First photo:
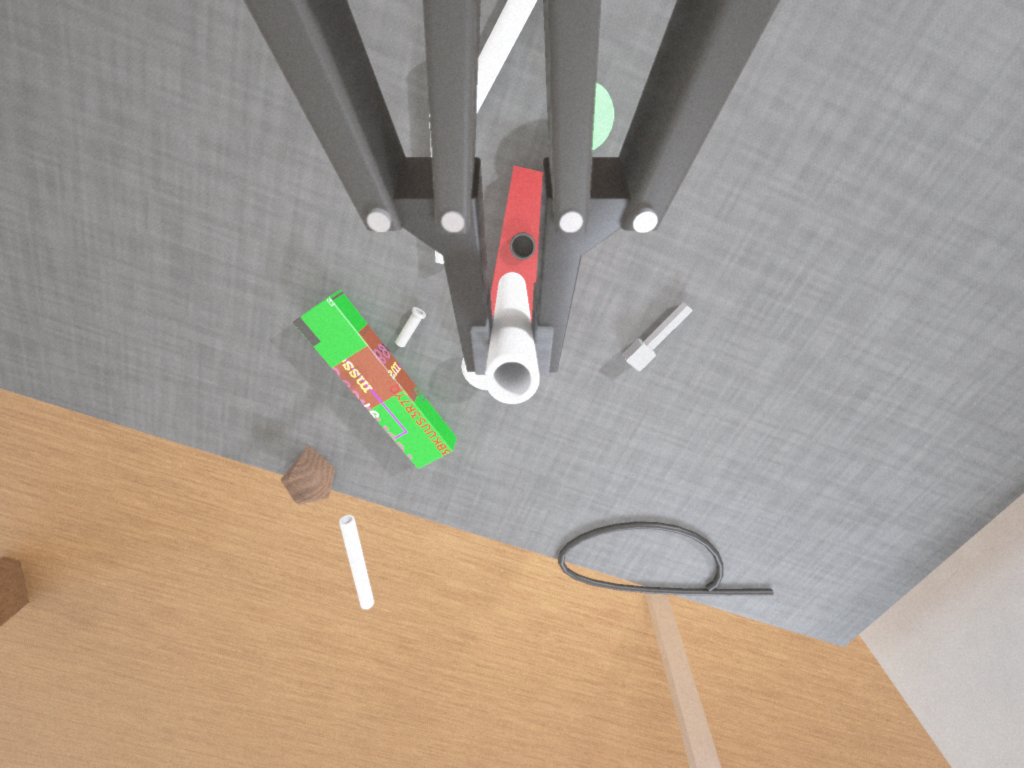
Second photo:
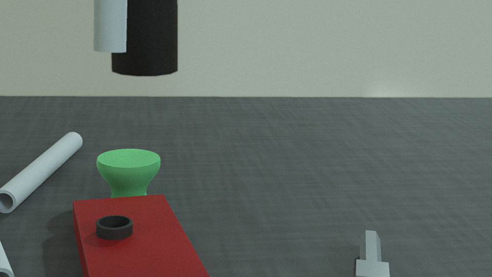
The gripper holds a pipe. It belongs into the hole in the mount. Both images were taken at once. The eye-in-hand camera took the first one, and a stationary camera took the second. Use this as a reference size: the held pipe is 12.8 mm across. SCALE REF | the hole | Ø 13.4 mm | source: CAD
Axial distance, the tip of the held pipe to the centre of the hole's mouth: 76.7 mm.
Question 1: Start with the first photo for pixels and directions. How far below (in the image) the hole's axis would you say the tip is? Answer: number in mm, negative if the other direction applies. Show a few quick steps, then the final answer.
Tip at (511,286), hole at (522,246)
Gap along the axis ≈ 76.7 mm
Pushed straight in, it lands at (517,257)
Its miss has a component of 10.3 px toward the bottom of the picture
Scale that way ≈ 1.65 px/mm
Offset = 10.3 / 1.65 = 6.2 mm
Answer: 6.2
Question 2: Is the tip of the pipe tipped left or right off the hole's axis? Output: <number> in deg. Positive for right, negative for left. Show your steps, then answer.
Tip at (511,286)
50 mm back along its center line: (511,312)
If it were straight, that would be at (505,318)
The difference has a component of 6.5 px right
At about 2.71 px/mm, that's 6.5 / 2.71 = 2.4 mm
Its back end leans asin(2.4 / 50) = 3° that way, so its tip points left
Answer: -3
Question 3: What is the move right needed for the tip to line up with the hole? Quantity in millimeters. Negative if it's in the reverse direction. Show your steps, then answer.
Tip at (511,286), hole at (522,246)
Gap along the axis ≈ 76.7 mm
Pushed straight in, it lands at (517,257)
Its miss has a component of 4.8 px left
Scale that way ≈ 1.6 px/mm
Offset = 4.8 / 1.6 = 3.0 mm
Answer: 3.0
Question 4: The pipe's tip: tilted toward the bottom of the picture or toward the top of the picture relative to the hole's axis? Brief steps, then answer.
Tip at (511,286)
50 mm back along its center line: (511,312)
If it were straight, that would be at (505,318)
The difference has a component of 5.8 px toward the top of the picture
At about 2.63 px/mm, that's 5.8 / 2.63 = 2.2 mm
Its back end leans asin(2.2 / 50) = 3° that way, so its tip points toward the bottom of the picture
Answer: Down
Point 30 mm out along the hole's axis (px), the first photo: (521,255)
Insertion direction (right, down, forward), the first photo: [0.05, -0.44, 0.90]
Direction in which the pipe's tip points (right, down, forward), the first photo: [0.00, -0.40, 0.92]
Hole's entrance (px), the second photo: (114,221)
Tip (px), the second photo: (109,50)
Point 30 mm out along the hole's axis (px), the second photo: (113,156)
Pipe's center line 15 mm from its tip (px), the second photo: (110,12)
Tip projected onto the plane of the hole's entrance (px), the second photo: (112,228)
